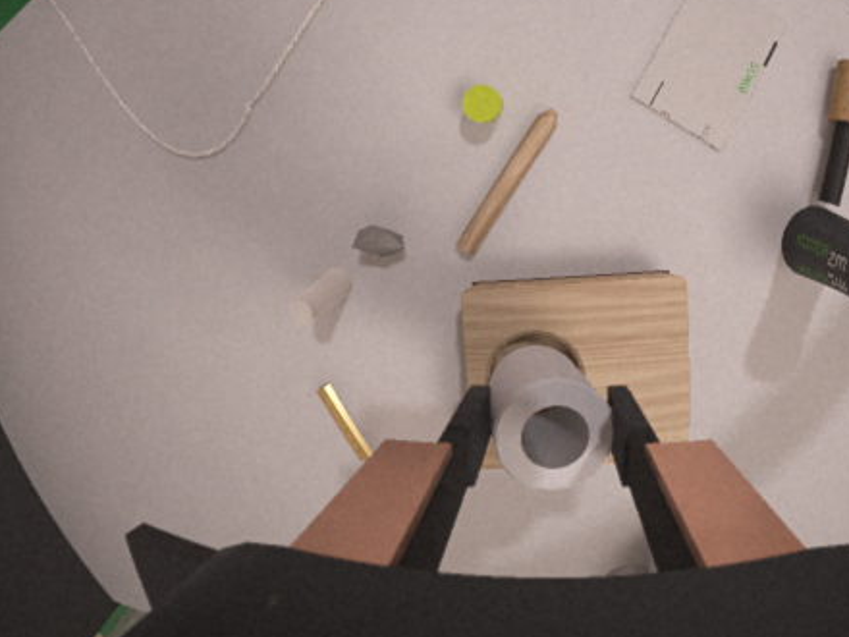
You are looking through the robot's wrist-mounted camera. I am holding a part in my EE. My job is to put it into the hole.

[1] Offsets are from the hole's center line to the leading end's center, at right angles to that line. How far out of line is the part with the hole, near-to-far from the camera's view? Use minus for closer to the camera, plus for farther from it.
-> +2.1 mm

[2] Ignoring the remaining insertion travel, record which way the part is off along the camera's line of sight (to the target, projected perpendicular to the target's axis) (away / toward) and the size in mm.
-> Away, 2.1 mm

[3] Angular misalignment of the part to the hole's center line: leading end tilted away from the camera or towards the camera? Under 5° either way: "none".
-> none

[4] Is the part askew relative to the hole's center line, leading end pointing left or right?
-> left

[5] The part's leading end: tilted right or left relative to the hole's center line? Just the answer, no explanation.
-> left

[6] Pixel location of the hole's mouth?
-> (535, 379)

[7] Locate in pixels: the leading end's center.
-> (535, 390)

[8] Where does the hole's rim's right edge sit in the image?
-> (580, 384)

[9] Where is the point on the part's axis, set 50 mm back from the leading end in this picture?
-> (553, 433)

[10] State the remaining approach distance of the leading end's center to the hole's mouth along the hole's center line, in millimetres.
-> Unclear from this far: about 5 to 27 mm. A closer look would settle it.

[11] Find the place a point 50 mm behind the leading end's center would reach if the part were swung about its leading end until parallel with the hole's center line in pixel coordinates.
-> (530, 434)

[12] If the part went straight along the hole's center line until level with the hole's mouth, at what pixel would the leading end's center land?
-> (535, 384)
